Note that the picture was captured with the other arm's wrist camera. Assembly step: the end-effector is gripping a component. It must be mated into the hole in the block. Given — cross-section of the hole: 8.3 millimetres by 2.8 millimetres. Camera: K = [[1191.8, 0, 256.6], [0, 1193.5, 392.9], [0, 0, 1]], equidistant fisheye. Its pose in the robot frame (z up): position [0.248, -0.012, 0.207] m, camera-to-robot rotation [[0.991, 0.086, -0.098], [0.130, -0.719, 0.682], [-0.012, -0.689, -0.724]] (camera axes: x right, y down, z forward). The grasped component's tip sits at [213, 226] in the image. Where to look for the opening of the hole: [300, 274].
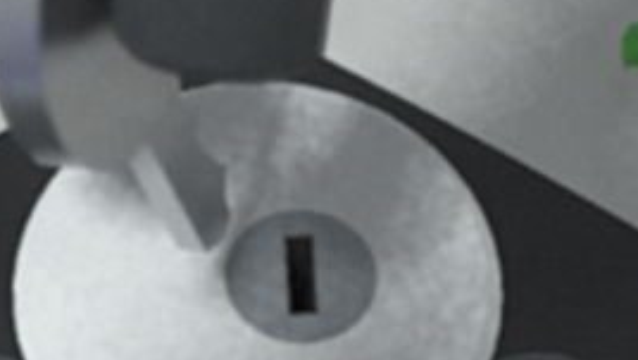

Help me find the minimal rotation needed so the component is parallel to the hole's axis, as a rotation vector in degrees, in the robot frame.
[-5, 11, 4]
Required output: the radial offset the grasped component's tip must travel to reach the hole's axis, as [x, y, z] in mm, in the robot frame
[7.8, -0.3, -0.6]
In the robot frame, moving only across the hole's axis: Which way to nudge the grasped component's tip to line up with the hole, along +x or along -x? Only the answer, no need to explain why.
+x
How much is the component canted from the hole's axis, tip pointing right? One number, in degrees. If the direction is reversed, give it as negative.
12
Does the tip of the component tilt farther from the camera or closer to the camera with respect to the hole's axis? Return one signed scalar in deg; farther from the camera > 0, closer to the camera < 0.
4
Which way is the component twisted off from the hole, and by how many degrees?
Clockwise, 18°
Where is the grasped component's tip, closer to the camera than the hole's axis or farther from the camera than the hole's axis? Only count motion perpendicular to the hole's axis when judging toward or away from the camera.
Farther
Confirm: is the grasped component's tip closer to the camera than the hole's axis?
No
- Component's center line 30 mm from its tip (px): [108, 15]
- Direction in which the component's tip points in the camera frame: [0.20, 0.34, 0.92]
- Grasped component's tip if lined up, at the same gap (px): [303, 240]
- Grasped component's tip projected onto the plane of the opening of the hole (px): [215, 261]
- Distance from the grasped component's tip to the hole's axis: 7.9 mm
